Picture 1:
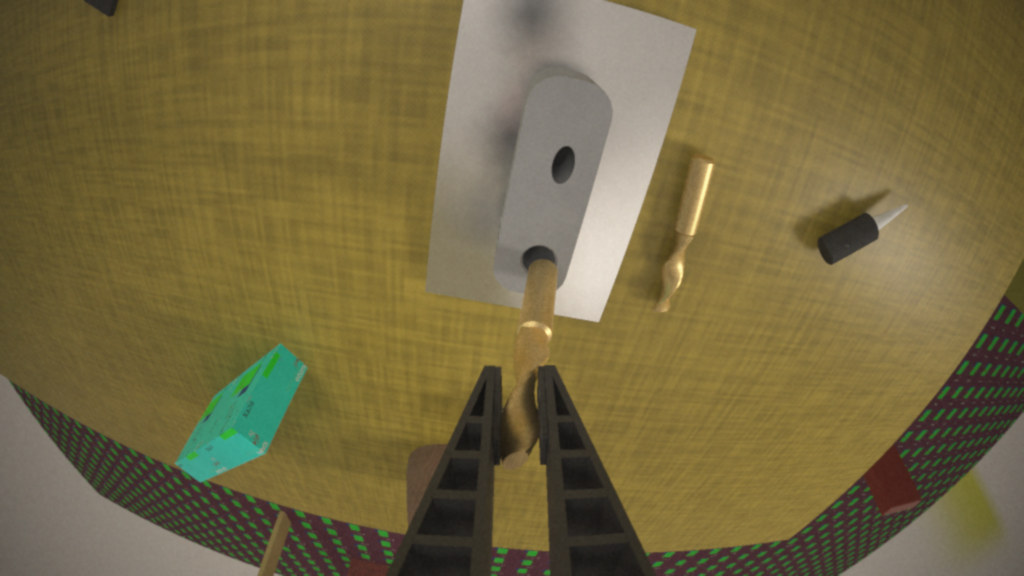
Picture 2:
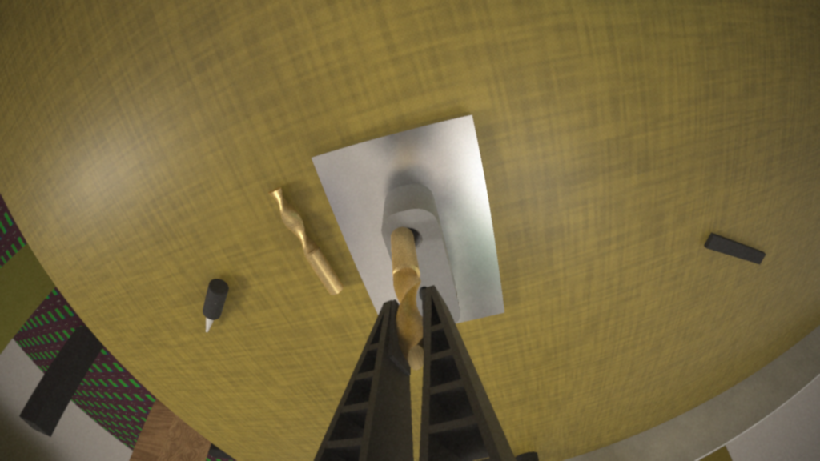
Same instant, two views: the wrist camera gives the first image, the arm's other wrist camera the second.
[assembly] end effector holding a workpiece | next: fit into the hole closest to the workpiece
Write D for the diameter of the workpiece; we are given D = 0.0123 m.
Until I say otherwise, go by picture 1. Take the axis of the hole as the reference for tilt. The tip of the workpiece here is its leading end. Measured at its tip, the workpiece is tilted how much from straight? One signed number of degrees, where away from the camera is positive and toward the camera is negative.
-3°
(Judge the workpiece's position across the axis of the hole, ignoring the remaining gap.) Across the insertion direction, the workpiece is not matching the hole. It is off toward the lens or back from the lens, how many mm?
Back from the lens, 4 mm.
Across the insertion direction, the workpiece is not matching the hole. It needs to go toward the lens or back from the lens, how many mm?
Toward the lens, 4 mm.
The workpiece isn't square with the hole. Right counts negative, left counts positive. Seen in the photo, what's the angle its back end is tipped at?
6°
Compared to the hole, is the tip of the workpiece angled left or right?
Right.
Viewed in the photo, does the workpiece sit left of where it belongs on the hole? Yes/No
No
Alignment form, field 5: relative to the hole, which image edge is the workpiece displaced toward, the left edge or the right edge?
Right edge
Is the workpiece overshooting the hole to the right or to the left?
right
